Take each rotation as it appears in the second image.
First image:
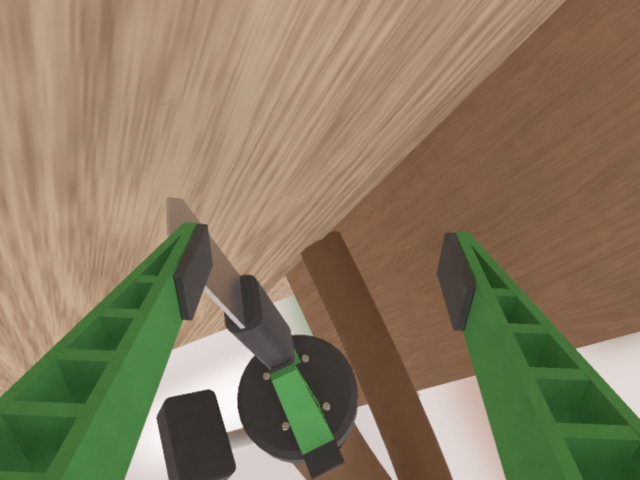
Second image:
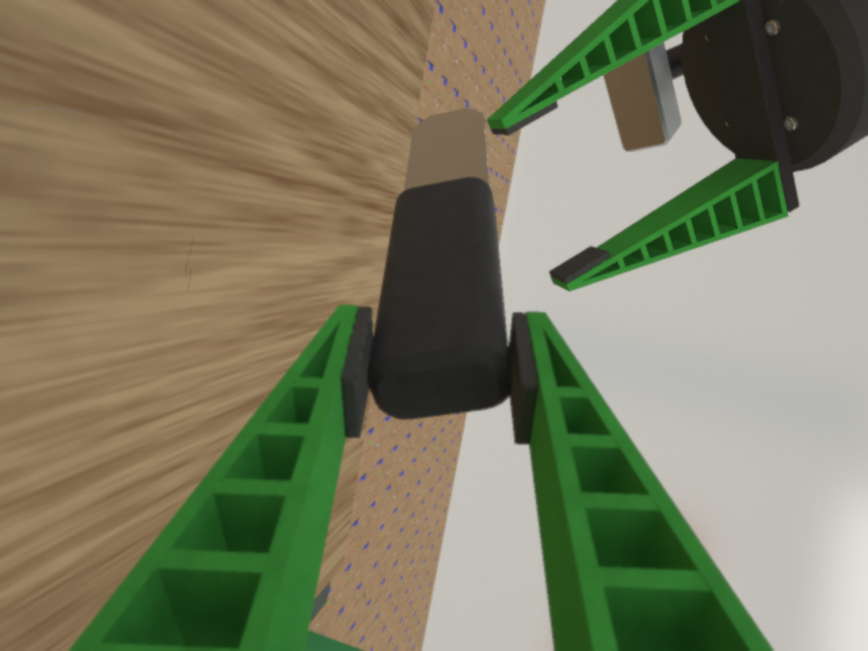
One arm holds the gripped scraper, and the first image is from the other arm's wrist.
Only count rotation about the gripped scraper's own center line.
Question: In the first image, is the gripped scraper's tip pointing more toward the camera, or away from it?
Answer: toward

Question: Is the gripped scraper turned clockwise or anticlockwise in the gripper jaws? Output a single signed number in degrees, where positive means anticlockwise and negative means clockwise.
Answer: 13.8
